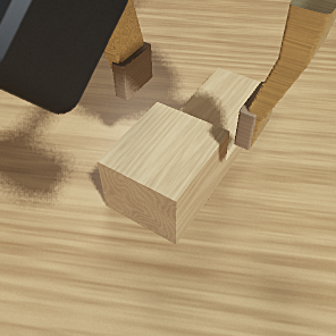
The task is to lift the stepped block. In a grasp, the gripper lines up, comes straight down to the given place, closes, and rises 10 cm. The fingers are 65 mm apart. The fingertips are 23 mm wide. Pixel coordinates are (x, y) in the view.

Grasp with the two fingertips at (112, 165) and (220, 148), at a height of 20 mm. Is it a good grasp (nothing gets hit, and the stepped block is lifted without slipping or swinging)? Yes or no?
No
